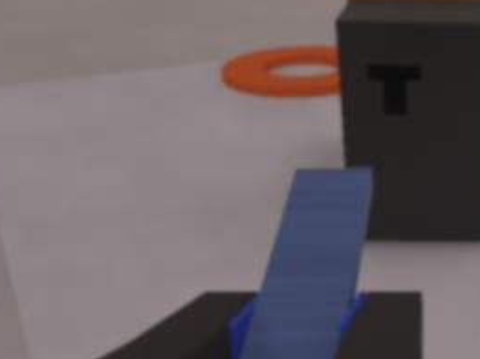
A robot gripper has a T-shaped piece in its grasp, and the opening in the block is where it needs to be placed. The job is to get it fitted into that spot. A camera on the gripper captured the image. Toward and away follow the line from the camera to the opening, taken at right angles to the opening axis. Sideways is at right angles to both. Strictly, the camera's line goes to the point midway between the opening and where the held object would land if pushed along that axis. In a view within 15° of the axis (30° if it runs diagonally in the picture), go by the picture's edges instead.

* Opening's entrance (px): [394, 91]
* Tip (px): [337, 200]
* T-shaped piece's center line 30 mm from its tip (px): [313, 308]
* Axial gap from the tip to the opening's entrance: 78 mm
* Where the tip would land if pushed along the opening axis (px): [393, 73]
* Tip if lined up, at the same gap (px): [340, 224]

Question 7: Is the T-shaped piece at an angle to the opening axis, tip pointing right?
No

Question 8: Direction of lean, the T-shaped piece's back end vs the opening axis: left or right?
Right

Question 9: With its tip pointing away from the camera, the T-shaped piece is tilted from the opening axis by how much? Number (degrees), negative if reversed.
-7

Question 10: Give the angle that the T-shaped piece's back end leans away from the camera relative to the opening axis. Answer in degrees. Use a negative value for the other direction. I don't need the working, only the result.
7

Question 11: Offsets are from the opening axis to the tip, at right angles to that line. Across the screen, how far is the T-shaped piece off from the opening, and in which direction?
2 mm to the left

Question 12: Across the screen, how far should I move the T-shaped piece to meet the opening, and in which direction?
2 mm to the right

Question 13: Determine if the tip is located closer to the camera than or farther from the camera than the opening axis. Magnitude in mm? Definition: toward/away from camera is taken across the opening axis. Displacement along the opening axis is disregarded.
Closer, 4 mm

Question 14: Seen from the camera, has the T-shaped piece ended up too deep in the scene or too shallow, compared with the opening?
Too shallow
